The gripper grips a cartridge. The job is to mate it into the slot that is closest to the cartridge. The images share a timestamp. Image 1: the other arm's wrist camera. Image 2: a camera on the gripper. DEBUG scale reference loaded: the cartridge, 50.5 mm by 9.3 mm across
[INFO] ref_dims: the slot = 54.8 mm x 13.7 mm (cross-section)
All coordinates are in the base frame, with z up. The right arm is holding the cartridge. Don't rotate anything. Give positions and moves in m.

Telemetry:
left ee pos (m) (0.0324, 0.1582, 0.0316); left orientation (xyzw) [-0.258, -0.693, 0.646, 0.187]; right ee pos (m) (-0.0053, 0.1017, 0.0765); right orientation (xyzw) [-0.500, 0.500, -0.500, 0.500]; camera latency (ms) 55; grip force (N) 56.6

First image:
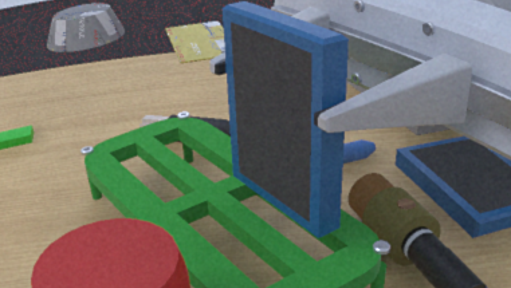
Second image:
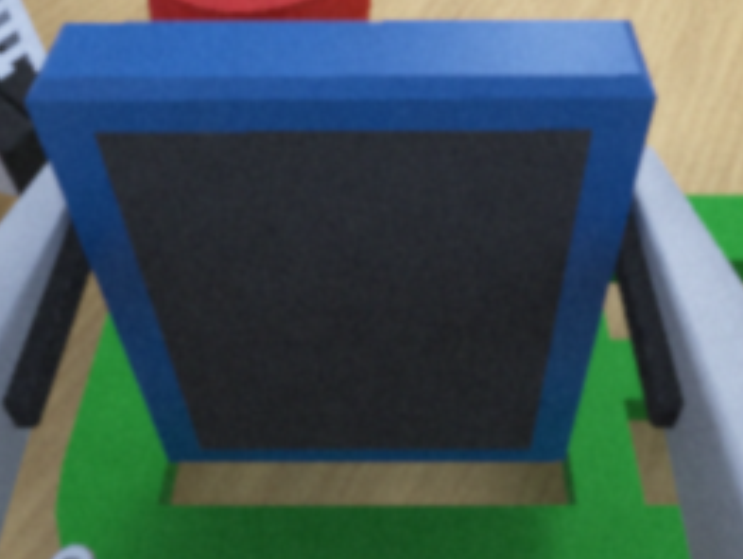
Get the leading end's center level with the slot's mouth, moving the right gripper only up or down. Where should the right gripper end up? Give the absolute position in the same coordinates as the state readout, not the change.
(-0.0053, 0.1017, 0.0704)
